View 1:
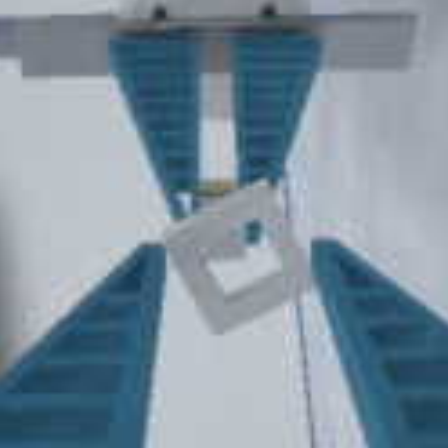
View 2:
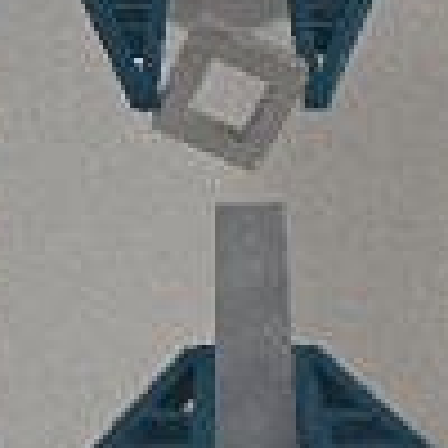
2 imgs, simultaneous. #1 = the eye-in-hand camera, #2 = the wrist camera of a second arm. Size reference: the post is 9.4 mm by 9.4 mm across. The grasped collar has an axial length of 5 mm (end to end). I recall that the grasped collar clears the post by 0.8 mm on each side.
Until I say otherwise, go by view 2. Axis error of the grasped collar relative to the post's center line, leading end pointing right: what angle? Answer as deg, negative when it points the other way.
+2
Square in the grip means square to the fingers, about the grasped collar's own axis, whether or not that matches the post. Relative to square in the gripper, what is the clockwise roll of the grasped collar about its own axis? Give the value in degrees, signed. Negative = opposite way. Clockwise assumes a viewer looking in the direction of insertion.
-26
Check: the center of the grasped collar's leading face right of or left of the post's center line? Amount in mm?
Left, 2.5 mm
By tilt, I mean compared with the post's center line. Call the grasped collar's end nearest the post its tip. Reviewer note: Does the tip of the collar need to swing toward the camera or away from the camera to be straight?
The tip needs to swing 12° away from the camera.
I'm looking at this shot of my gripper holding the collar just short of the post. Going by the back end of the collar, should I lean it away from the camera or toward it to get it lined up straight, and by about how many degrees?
Toward the camera, 12°
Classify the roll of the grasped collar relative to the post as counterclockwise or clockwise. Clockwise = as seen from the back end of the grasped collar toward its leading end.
Counterclockwise
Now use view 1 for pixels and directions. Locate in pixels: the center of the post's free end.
x=221, y=238
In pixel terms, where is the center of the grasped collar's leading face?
x=239, y=253
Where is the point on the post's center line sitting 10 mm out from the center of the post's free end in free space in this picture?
x=222, y=244
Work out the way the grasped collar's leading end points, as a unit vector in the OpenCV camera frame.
[-0.04, -0.36, 0.93]
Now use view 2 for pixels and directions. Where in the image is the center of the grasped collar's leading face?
x=229, y=103
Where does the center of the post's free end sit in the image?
x=248, y=220
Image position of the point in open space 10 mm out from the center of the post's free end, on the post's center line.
x=247, y=171
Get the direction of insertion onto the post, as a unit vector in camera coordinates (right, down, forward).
[0.00, 0.83, -0.56]
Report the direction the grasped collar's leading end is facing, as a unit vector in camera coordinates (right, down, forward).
[0.03, 0.69, -0.73]
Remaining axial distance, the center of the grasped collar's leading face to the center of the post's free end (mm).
25.1 mm
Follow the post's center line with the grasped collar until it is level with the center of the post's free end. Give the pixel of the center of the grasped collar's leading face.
x=231, y=219
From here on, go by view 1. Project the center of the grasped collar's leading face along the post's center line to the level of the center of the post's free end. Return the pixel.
x=234, y=236
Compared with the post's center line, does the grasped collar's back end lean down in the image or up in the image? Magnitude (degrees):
Down, 12 degrees
